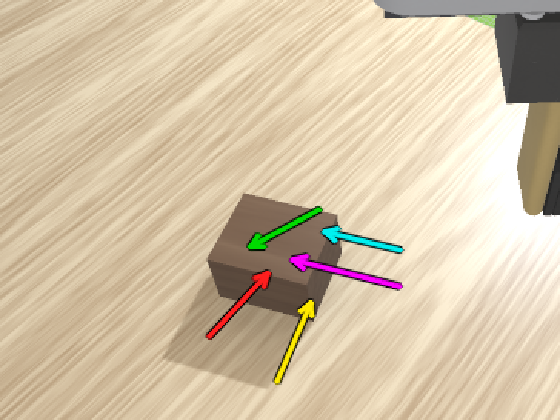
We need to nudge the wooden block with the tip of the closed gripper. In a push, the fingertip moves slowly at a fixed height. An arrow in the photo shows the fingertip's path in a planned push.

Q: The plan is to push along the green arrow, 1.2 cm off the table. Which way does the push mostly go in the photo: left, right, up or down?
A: left

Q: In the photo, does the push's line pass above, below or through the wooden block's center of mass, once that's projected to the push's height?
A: Above it

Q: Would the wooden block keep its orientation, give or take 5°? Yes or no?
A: No
